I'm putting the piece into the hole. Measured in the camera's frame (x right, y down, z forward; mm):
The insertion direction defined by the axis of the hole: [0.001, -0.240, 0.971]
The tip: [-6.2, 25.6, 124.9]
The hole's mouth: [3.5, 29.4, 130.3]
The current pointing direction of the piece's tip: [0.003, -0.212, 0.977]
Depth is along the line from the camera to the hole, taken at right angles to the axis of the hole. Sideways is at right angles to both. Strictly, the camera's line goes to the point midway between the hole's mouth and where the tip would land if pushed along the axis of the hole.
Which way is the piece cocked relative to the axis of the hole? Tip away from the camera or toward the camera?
Away
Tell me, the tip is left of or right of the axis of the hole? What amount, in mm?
Left, 9.9 mm
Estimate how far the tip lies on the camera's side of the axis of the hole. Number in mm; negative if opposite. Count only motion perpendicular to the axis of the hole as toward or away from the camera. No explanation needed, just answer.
4.7
